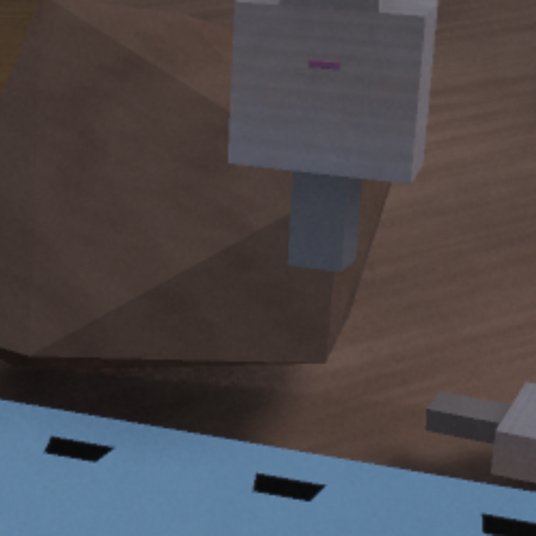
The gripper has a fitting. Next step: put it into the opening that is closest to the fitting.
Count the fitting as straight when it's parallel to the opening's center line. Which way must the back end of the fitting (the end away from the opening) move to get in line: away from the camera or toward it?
Away from the camera
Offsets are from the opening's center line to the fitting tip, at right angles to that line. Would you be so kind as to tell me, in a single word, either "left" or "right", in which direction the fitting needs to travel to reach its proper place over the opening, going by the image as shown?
left
